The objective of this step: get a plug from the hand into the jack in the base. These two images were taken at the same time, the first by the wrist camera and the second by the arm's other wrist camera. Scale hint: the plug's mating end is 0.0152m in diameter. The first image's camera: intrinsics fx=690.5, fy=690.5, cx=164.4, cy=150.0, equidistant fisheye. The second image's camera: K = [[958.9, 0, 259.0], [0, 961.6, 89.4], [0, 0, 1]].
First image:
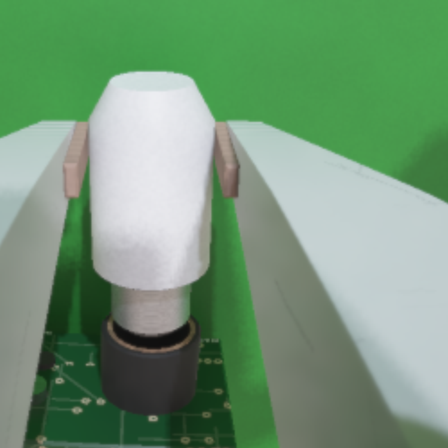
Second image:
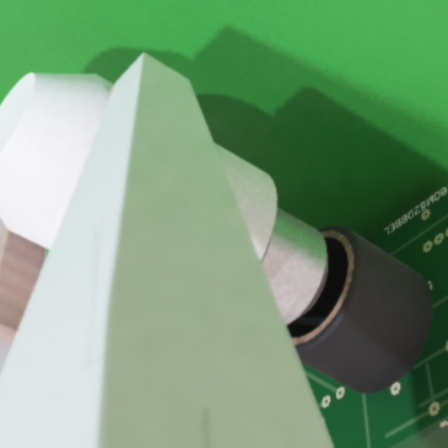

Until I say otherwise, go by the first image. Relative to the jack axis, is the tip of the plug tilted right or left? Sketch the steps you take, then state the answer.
Tip at [150, 321]
30 mm back along its center line: [151, 181]
If it were straight, that would be at [158, 181]
The difference has a component of 6.9 px left
At about 5.59 px/mm, that's 6.9 / 5.59 = 1.2 mm
Its rear end leans asin(1.2 / 30) = 2° that way, so its tip points right
So: Right
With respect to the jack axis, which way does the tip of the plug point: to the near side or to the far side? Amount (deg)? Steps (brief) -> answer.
If it were straight, the plug would be seen about 56° from end-on
It's seen about 56° from end-on
Its rear end leans 56 - 56 = 0°
So: 0°
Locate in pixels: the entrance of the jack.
[151, 326]
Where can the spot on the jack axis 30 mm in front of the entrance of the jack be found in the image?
[158, 188]
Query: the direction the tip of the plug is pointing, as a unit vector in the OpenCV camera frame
[-0.01, 0.94, 0.34]
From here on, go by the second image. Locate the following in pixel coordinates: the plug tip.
[302, 283]
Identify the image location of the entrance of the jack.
[309, 286]
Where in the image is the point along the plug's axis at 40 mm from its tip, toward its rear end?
[62, 155]
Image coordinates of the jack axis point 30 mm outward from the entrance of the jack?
[142, 188]
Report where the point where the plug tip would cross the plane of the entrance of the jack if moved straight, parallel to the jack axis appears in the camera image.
[309, 287]
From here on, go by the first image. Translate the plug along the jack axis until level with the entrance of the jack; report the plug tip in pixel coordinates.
[150, 326]
